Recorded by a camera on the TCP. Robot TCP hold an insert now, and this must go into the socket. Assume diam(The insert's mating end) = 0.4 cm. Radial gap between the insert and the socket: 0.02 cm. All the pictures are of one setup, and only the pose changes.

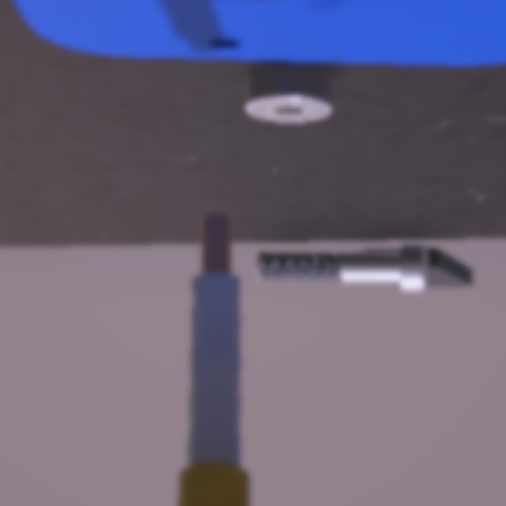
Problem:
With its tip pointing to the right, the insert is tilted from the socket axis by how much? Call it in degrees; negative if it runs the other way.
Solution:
-1

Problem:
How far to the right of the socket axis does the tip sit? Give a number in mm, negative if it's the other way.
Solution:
0

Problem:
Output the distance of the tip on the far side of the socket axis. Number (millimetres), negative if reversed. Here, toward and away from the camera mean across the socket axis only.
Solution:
5

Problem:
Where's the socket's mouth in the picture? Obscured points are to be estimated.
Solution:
(224, 43)

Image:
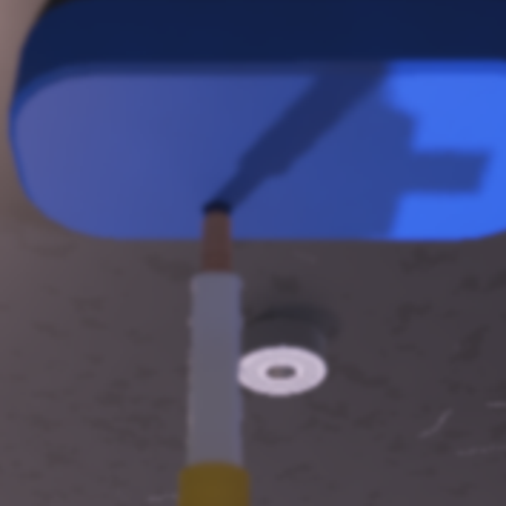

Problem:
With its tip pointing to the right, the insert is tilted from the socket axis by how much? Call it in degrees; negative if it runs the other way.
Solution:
0

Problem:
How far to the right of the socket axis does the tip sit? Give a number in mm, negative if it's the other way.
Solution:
0

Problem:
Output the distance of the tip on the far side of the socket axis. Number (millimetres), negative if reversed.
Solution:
0

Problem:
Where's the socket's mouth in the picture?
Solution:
(217, 210)

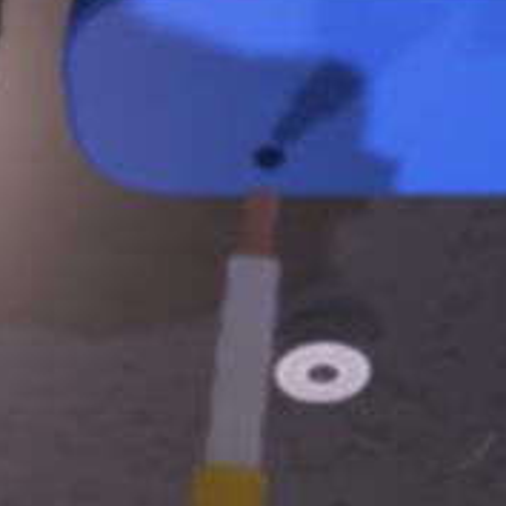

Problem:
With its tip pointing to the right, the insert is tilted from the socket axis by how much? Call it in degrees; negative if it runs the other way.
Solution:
7

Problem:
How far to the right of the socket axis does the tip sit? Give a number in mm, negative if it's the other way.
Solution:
-1

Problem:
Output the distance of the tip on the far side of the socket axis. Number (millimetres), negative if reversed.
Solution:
1

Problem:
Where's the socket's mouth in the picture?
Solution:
(269, 157)

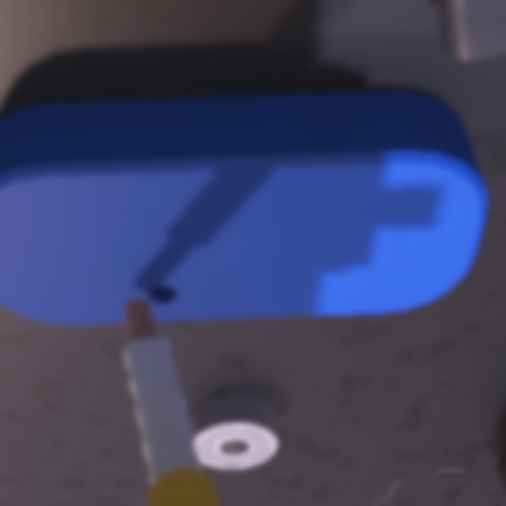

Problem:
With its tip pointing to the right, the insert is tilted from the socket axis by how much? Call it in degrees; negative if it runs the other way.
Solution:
-9

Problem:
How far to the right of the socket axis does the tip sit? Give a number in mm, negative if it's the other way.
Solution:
-4

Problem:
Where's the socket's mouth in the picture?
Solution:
(162, 294)

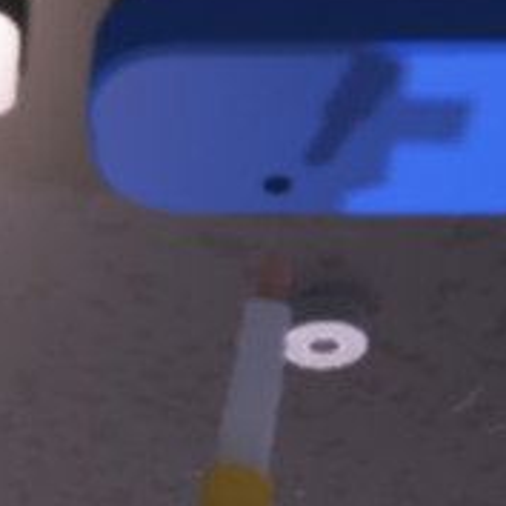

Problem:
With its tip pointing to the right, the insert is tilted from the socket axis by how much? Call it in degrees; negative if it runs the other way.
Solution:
8

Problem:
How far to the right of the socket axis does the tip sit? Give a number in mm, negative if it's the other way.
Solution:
0

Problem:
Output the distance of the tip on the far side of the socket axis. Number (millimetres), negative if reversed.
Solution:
3

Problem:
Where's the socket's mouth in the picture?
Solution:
(277, 185)

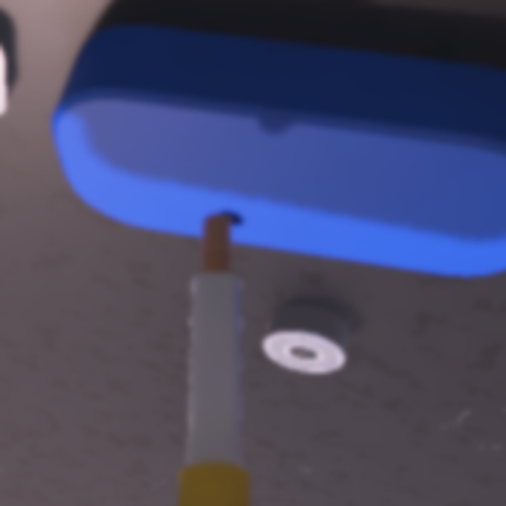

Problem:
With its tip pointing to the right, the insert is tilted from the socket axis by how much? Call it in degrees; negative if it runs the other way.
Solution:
-11

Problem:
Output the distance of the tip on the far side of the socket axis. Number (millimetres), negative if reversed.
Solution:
-16

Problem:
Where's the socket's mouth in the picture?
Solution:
(230, 218)

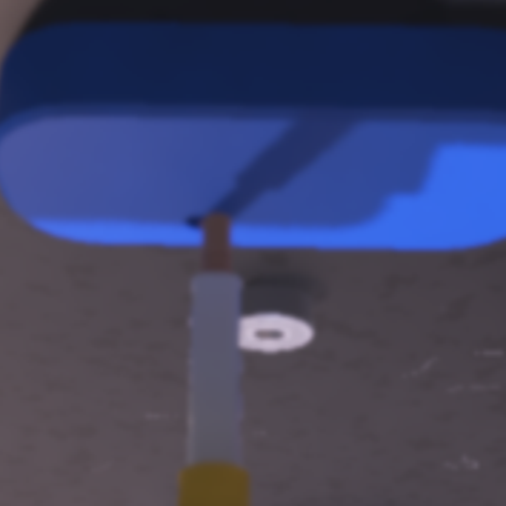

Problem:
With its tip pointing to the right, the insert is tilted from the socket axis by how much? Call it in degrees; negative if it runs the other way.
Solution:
-1

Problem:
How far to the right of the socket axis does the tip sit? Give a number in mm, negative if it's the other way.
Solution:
2

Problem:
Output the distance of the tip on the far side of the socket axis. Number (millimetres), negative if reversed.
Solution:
-1

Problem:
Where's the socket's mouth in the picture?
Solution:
(200, 222)

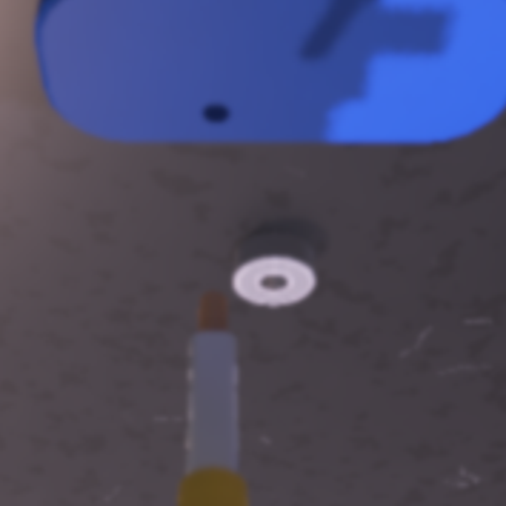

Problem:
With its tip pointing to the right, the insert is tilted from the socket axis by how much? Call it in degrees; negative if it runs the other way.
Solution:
0

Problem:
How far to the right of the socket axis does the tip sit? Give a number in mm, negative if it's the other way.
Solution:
0

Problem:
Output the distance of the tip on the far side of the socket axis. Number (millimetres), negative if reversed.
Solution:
10

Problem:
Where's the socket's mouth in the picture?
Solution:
(216, 113)
